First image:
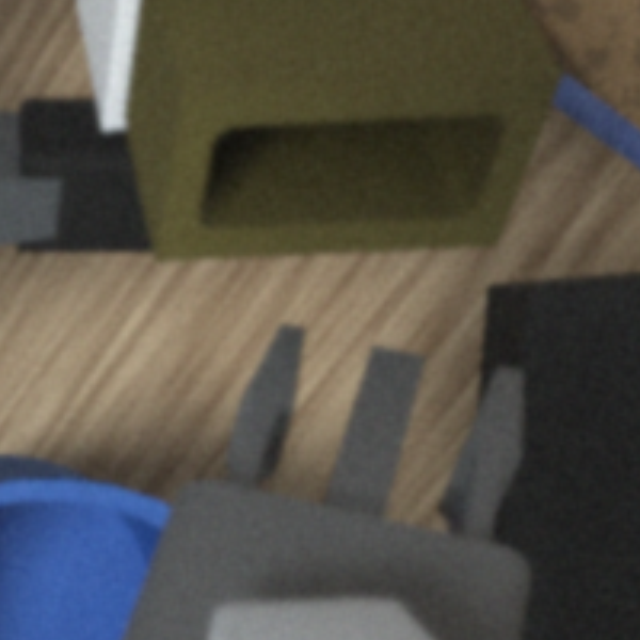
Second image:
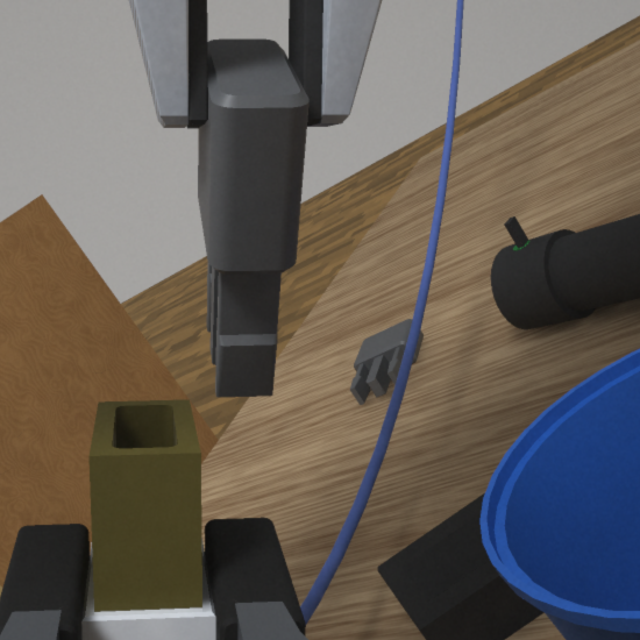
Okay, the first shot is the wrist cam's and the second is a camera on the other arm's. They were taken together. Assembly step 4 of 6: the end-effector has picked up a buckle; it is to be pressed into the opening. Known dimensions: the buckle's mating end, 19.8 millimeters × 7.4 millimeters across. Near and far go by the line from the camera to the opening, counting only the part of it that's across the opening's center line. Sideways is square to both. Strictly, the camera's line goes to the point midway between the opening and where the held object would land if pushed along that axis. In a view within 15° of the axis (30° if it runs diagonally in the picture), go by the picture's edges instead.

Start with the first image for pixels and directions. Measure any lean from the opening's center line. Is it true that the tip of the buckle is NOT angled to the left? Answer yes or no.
yes
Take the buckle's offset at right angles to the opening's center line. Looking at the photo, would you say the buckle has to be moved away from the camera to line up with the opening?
No
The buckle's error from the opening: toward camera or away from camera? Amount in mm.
Away from camera, 13.6 mm.
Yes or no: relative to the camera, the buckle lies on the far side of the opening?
Yes
